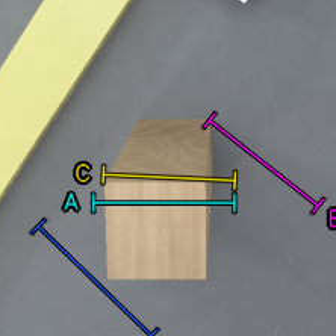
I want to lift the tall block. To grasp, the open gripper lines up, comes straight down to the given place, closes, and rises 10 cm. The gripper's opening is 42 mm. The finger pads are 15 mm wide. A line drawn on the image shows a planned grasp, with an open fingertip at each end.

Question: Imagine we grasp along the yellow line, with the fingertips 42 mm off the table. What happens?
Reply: It's held firmly, and lifts cleanly.
